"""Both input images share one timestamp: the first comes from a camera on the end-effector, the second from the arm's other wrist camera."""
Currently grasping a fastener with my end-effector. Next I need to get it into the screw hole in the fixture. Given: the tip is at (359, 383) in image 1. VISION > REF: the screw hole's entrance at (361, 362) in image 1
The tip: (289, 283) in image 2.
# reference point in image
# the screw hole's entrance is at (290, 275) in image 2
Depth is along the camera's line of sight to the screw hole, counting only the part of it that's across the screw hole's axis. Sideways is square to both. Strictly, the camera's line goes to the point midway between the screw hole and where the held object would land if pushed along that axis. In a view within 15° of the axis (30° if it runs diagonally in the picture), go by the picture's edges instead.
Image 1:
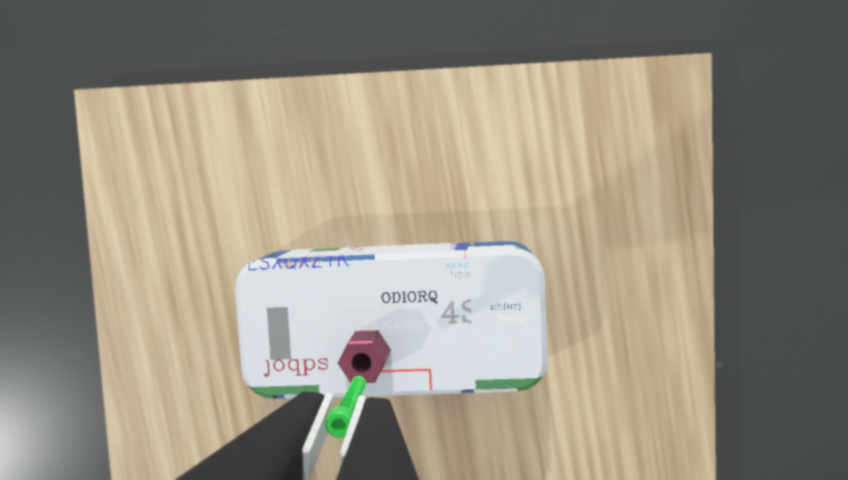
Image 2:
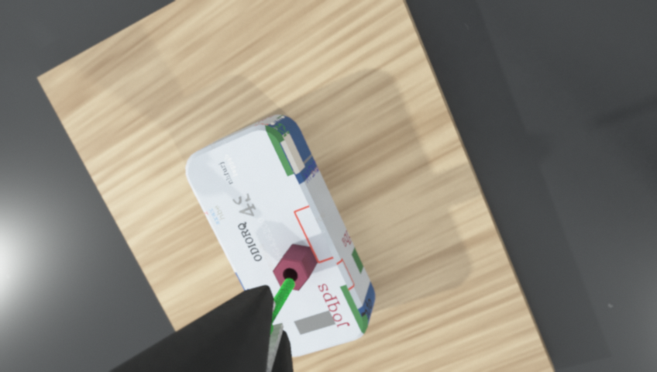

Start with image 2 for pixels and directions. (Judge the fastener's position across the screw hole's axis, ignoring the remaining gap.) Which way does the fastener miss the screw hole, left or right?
right
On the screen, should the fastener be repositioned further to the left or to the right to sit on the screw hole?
It should be repositioned further to the left.
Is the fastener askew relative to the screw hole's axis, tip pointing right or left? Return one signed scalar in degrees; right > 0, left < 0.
0
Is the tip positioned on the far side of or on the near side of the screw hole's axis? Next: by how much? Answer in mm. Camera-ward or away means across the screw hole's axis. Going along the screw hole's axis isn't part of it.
Near side, 2 mm
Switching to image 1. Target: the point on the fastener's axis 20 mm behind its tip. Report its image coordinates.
(342, 417)
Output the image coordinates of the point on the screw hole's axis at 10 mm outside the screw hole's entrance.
(354, 376)
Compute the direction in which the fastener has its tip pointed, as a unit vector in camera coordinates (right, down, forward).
[0.06, -0.10, 0.99]
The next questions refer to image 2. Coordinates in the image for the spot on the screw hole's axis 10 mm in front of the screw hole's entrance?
(279, 292)
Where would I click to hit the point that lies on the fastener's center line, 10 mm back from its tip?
(278, 302)
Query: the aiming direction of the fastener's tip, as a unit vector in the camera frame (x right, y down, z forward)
[0.21, -0.29, 0.93]
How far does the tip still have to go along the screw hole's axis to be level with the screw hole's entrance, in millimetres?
7 mm
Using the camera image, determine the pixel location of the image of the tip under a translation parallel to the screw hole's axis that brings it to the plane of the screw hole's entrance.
(296, 271)
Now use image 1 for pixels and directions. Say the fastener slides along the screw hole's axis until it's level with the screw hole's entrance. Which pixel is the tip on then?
(363, 373)
